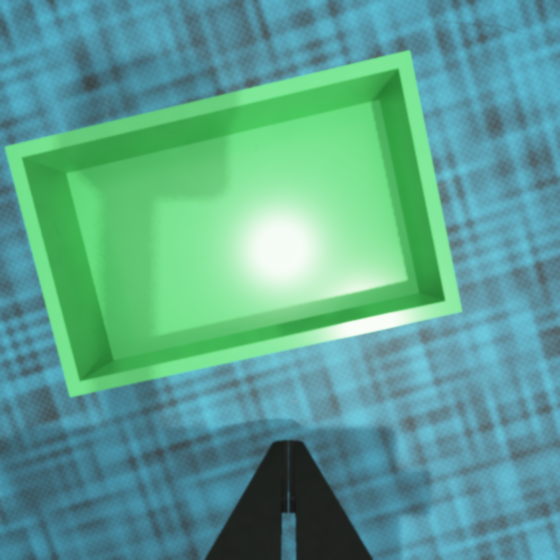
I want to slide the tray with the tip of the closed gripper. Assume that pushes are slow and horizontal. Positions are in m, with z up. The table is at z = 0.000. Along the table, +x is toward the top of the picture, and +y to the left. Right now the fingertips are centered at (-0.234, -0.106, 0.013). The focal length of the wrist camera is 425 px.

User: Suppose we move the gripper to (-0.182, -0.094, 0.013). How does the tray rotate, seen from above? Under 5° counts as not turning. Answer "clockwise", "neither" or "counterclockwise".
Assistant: neither
